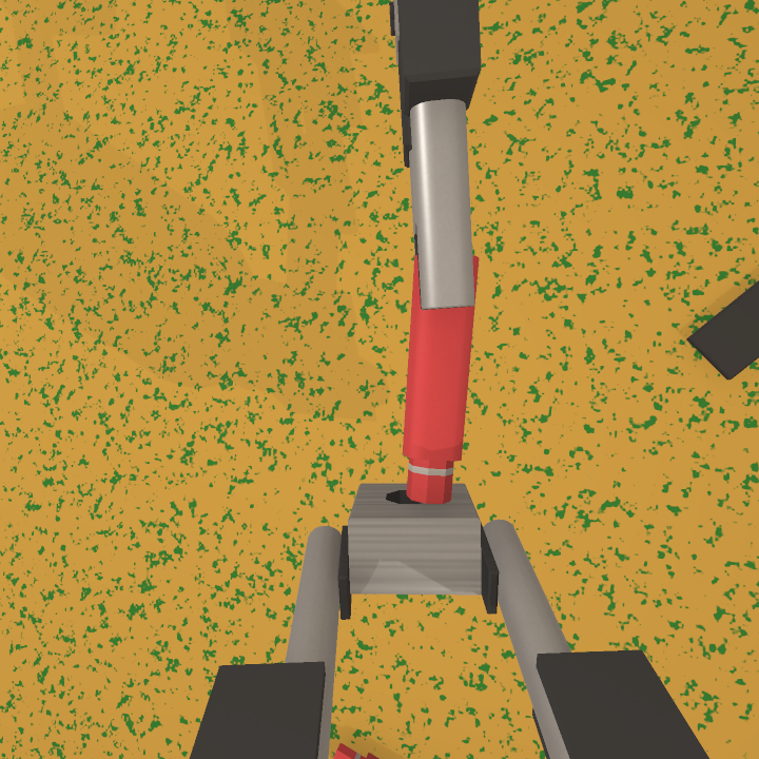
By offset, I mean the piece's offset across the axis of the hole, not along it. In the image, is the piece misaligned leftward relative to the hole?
No

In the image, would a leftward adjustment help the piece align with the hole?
Yes

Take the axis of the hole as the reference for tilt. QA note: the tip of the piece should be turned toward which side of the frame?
Right

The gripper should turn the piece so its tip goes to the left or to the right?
So the tip goes to the right.

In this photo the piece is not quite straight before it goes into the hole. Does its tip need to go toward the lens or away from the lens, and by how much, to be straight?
Away from the lens, 5°

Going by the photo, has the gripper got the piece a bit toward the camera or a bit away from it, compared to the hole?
A bit toward the camera, 5 mm.
